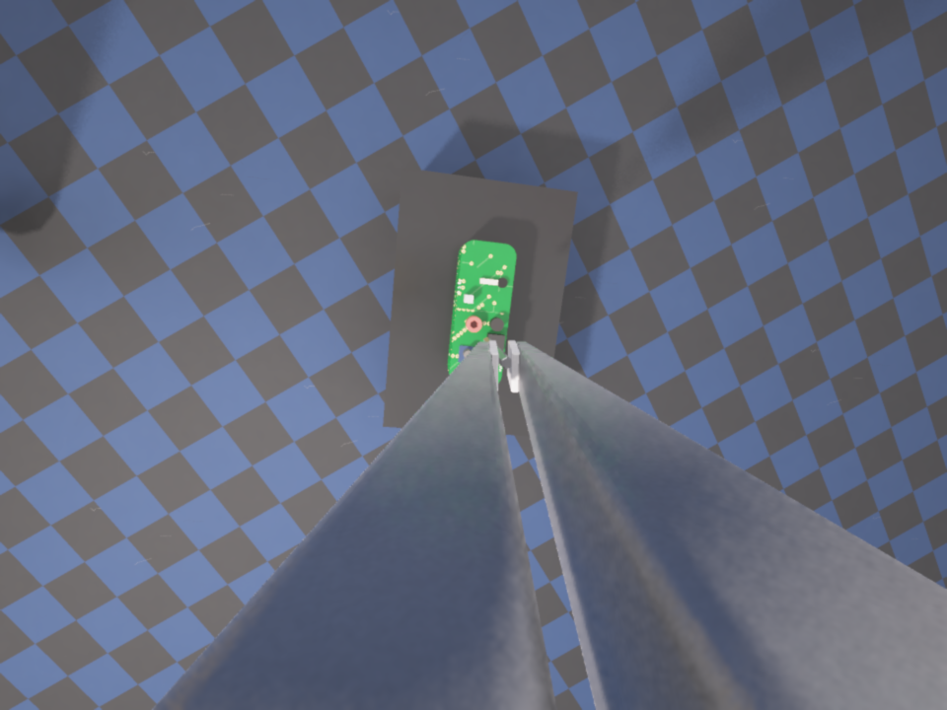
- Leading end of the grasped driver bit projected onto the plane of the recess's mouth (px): (477, 330)
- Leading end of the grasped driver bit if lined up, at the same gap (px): (483, 334)
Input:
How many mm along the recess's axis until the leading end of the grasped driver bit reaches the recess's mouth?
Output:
Unclear from nearly end-on: about 33 to 56 mm. A look from the side would help.
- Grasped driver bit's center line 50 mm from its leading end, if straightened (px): (508, 365)
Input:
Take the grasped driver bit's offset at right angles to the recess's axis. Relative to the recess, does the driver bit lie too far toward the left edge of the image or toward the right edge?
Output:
It lies too far toward the right edge.
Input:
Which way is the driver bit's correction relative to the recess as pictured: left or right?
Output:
Left
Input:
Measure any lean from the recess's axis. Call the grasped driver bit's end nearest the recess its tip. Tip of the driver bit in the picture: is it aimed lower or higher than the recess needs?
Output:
lower
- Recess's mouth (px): (474, 324)
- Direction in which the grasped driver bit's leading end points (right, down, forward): [-0.08, -0.15, 0.99]
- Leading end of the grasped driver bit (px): (487, 341)
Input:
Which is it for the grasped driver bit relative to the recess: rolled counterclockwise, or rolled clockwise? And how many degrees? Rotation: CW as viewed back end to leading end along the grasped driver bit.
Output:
Unclear from this view: somewhere between 2° counterclockwise and 34° counterclockwise. I'd look again from closer, or from another side.
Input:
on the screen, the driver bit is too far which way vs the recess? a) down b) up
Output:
a
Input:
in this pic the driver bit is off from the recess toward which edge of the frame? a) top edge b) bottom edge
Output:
b
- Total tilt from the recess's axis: 3°
